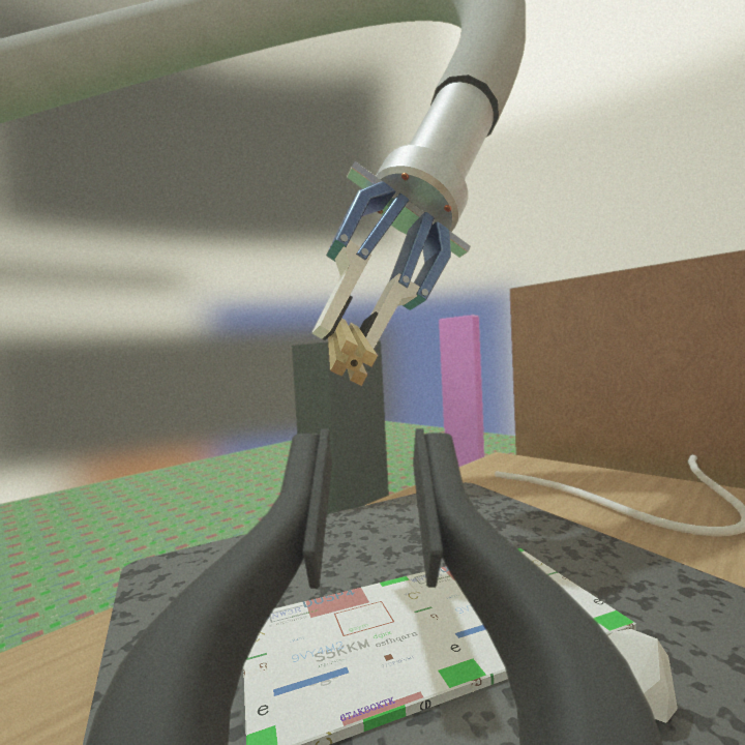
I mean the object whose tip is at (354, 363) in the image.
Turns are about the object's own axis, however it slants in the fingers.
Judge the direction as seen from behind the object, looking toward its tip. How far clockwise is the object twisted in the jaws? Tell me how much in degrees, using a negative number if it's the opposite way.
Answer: 4
